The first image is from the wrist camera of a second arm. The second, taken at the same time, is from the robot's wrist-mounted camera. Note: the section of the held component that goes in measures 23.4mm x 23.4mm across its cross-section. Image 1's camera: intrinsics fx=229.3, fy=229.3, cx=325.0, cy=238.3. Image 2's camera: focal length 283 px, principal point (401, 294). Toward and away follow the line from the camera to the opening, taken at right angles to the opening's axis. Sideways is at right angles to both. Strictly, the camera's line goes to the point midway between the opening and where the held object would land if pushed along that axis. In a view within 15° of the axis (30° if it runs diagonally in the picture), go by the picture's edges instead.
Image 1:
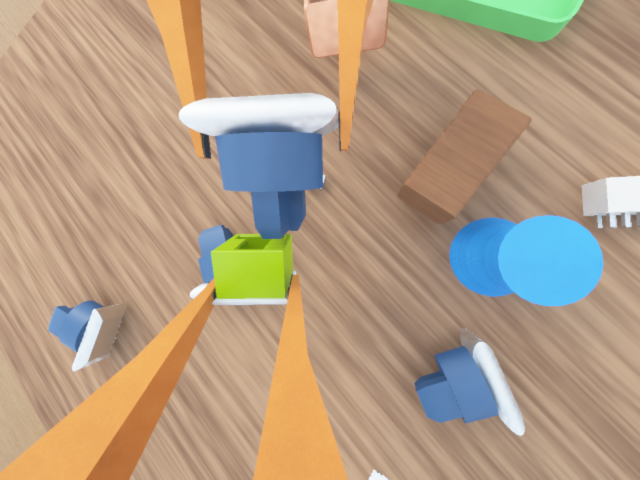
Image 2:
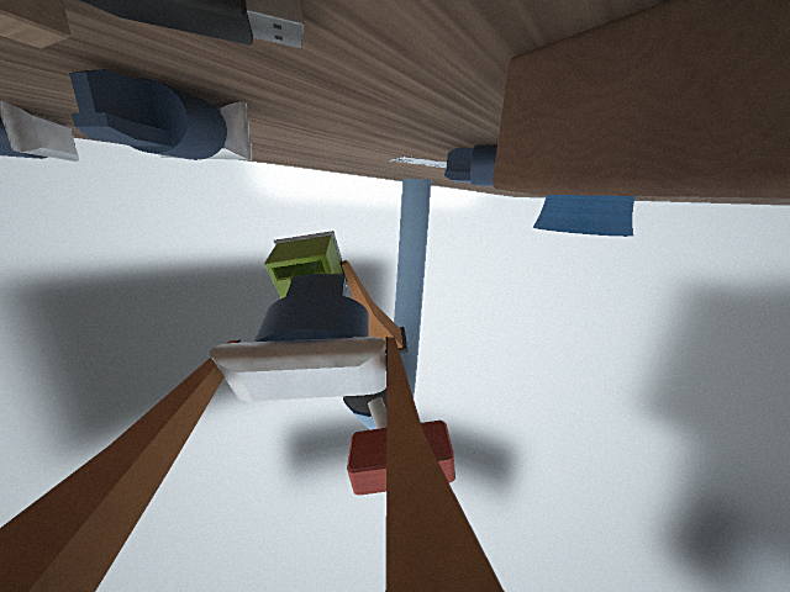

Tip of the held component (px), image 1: (277, 233)
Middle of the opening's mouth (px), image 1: (256, 241)
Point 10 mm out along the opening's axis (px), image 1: (254, 220)
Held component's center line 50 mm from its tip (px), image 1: (267, 115)
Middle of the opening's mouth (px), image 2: (305, 284)
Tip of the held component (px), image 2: (325, 287)
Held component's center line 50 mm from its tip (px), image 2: (306, 373)
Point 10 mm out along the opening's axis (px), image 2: (301, 296)
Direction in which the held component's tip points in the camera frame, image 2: [-0.07, -0.64, 0.77]
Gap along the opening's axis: 4 mm
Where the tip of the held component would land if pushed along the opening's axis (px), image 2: (326, 283)
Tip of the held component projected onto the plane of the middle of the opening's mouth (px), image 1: (278, 241)

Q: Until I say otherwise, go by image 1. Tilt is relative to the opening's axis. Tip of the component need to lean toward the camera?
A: Yes

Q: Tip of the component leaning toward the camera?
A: No

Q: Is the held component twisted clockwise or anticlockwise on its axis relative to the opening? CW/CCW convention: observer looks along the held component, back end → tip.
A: Clockwise

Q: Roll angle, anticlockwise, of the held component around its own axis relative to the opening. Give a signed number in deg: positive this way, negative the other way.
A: -8

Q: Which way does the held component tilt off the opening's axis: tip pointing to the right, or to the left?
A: Right

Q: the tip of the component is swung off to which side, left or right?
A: right

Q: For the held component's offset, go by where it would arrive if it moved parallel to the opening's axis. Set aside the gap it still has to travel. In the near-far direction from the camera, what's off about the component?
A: It's too near the camera.

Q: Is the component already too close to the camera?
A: Yes

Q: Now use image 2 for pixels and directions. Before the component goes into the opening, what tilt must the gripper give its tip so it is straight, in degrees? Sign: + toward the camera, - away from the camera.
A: -4°

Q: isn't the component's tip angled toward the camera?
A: yes
